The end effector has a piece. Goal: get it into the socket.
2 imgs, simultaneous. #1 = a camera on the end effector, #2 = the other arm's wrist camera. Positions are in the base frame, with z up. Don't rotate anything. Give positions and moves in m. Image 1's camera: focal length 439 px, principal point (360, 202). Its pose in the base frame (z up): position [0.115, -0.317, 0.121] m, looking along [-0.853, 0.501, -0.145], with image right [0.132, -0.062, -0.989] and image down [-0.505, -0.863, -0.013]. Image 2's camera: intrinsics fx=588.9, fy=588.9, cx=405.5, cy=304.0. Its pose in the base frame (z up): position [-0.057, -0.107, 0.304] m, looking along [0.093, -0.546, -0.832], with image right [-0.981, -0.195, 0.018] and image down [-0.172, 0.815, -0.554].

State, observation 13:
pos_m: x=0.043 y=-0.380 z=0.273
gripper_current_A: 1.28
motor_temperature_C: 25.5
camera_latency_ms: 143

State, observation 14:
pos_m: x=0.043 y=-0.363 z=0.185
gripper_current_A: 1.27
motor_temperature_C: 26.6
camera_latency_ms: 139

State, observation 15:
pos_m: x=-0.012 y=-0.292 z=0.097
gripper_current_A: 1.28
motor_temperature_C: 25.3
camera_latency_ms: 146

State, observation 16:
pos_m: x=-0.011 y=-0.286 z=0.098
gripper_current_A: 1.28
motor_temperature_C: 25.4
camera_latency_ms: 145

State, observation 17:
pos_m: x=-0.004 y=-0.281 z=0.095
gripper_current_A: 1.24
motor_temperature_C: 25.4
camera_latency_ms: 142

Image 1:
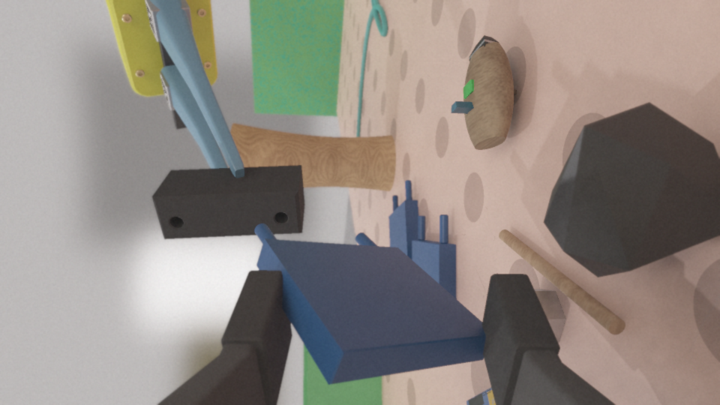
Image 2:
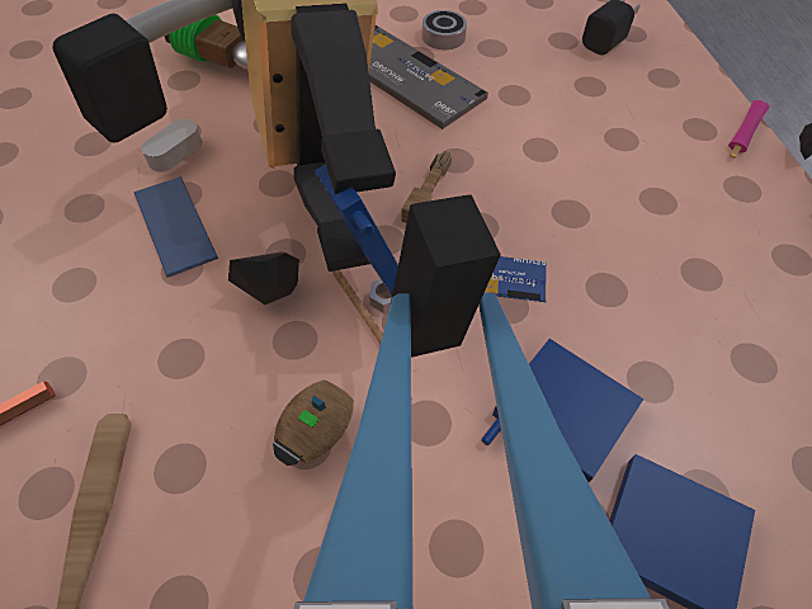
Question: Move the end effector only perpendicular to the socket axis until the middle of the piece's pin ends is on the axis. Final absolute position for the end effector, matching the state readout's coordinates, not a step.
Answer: x=-0.012 y=-0.283 z=0.129

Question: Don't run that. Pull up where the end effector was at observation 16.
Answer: x=-0.011 y=-0.286 z=0.098

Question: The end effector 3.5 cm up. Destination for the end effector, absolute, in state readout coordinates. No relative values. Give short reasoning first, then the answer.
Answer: Now at x=-0.004 y=-0.281 z=0.095
Move by x=0.000 y=0.000 z=0.035
x: -0.004 + 0.000 = -0.004
y: -0.281 + 0.000 = -0.281
z: 0.095 + 0.035 = 0.130
=> x=-0.004 y=-0.281 z=0.130
